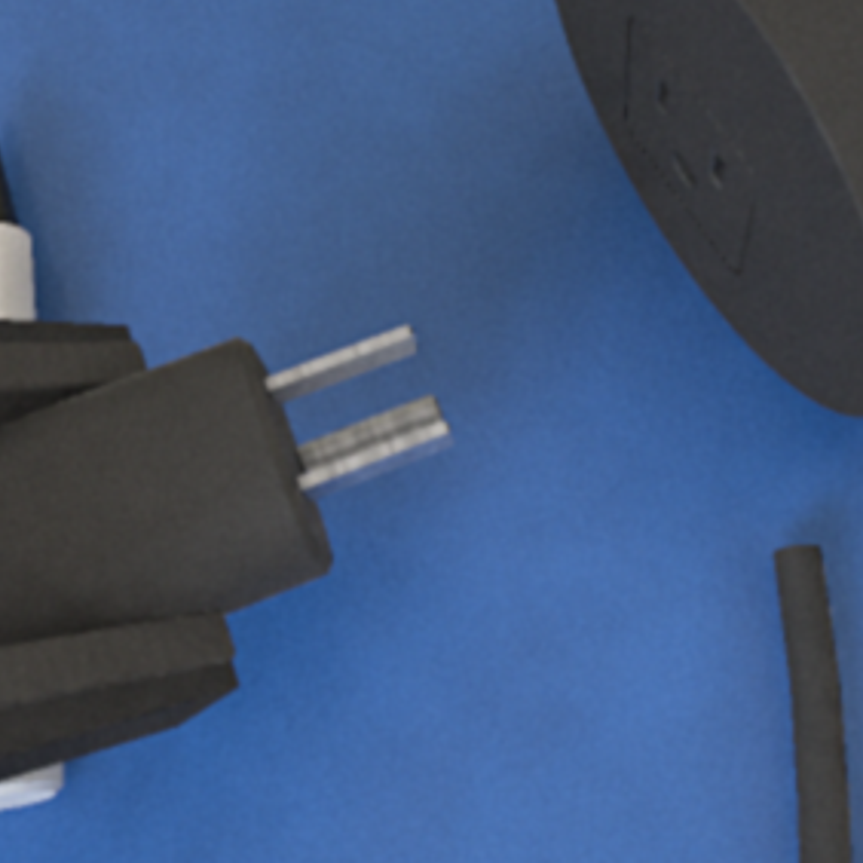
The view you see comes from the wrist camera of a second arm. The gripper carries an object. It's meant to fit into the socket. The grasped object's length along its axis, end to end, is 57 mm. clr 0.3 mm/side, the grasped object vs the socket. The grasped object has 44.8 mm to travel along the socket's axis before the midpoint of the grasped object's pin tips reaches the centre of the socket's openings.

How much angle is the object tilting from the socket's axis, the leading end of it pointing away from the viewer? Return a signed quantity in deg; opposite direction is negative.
-5
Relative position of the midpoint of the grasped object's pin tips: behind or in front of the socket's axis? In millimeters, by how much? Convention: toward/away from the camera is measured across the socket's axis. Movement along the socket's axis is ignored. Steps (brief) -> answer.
Leading end at (436, 396), socket at (686, 150)
Gap along the axis ≈ 44.8 mm
Pushed straight in, it lands at (736, 218)
Its miss has a component of 8.7 px toward the viewer
Scale that way ≈ 2.28 px/mm
Offset = 8.7 / 2.28 = 3.8 mm
So: In front, 3.8 mm
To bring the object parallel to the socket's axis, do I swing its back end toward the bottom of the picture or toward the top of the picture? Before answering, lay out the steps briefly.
Leading end at (436, 396)
50 mm back along its center line: (35, 552)
If it were straight, that would be at (59, 621)
The difference has a component of 71.6 px toward the top of the picture
At about 8.61 px/mm, that's 71.6 / 8.61 = 8.3 mm
Its back end leans asin(8.3 / 50) = 10° that way, so its leading end points toward the bottom of the picture
So: Down
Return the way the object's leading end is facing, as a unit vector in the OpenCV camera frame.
[0.92, -0.34, 0.17]
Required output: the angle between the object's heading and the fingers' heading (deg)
47 degrees
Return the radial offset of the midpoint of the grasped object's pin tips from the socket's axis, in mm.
11.6 mm
